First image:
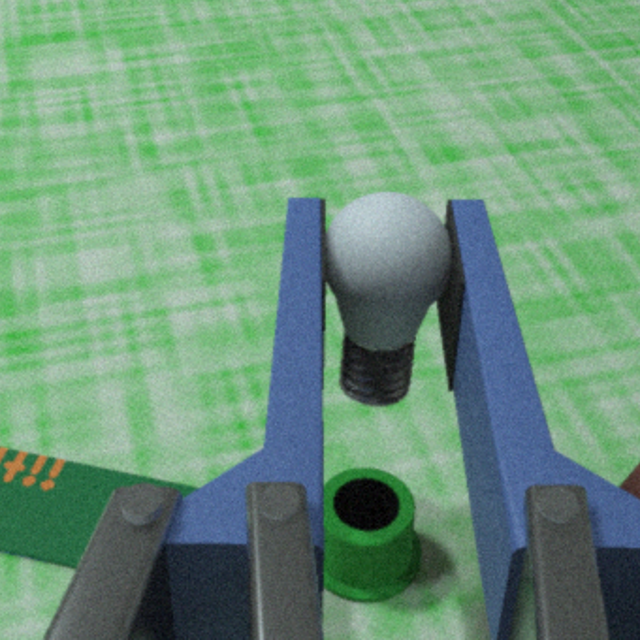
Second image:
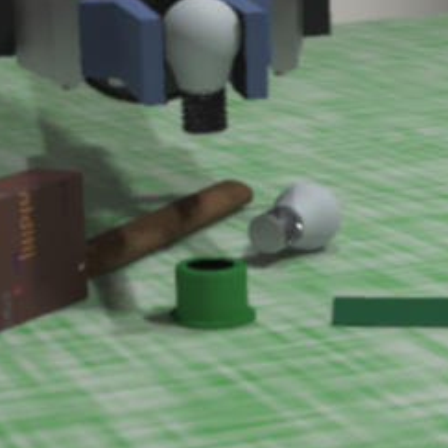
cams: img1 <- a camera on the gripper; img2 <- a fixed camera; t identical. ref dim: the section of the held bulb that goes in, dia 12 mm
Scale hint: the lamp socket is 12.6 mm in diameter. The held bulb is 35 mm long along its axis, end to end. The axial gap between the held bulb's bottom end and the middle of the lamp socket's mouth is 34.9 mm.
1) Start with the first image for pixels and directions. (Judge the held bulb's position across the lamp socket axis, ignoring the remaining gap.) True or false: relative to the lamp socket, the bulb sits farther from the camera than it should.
False
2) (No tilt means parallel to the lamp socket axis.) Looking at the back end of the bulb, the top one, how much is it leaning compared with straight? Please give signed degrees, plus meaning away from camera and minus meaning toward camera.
+7°
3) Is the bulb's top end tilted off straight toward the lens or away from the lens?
Away from the lens, 7 degrees.
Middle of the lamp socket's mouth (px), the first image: [366, 503]
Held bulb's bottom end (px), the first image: [374, 386]
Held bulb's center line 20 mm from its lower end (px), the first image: [384, 283]
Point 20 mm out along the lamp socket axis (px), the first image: [371, 428]
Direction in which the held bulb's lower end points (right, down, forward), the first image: [-0.05, 0.89, 0.46]
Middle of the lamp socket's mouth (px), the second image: [210, 264]
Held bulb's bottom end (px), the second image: [205, 129]
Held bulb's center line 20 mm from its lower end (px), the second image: [201, 54]
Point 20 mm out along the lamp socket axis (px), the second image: [208, 189]
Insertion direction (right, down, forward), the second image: [0.07, 0.97, 0.21]
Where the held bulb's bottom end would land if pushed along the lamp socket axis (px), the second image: [209, 260]
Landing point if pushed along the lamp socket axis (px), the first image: [365, 523]
